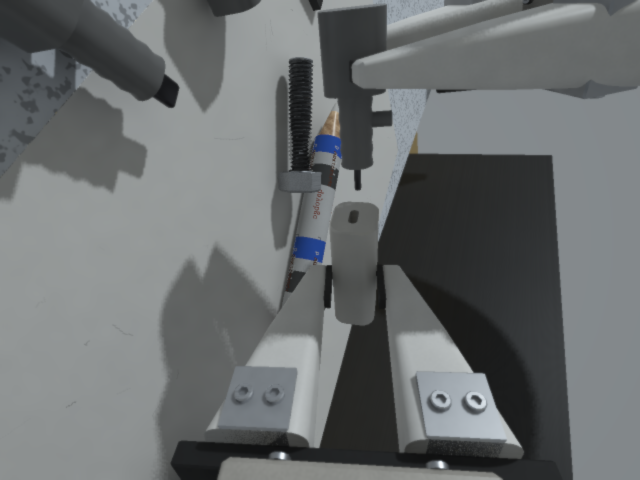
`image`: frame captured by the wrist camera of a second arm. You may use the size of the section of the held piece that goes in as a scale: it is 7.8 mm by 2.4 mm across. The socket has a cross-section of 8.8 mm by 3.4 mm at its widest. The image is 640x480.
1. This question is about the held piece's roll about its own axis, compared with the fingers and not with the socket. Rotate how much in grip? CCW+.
+20.0°

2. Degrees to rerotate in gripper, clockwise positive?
-20.0°

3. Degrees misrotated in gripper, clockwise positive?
+20.0°

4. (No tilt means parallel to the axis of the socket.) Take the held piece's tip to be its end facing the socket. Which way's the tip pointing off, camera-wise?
Toward the camera.

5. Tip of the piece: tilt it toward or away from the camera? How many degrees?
Away, 2.4°

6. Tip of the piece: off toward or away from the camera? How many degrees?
Toward, 2.4°

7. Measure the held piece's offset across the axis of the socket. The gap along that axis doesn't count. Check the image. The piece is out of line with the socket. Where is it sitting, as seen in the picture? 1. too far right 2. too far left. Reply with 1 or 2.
1

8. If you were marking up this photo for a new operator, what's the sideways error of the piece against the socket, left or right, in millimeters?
Right, 1.7 mm

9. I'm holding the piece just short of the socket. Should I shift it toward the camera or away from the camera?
I should shift it toward the camera.
